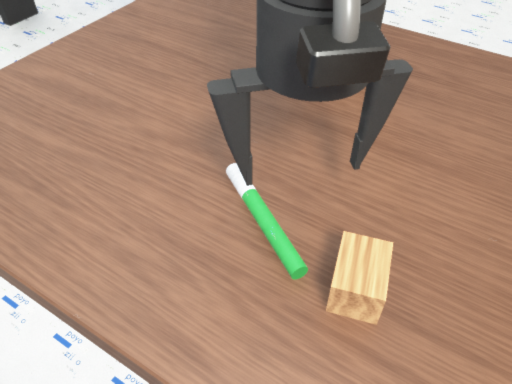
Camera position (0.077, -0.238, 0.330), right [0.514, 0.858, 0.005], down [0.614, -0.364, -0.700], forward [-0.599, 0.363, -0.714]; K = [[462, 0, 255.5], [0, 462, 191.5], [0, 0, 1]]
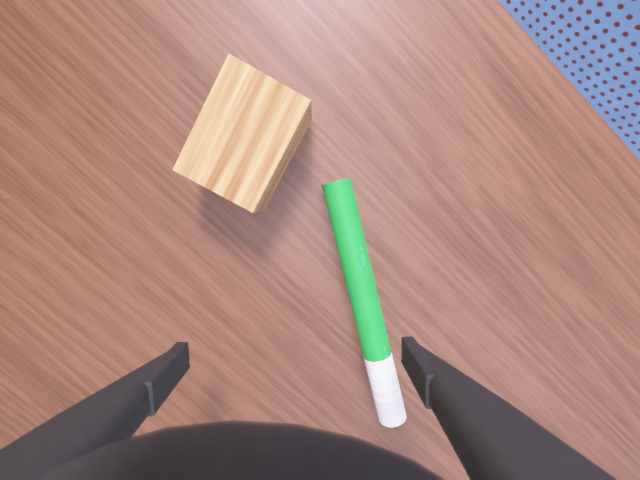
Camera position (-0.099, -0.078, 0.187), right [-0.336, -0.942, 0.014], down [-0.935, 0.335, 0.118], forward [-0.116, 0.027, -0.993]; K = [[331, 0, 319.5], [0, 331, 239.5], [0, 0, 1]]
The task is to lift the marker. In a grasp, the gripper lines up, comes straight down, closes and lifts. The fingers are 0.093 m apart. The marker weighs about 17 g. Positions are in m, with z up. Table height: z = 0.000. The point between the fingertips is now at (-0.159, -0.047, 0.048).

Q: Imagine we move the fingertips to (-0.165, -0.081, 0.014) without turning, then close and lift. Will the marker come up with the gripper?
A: No.
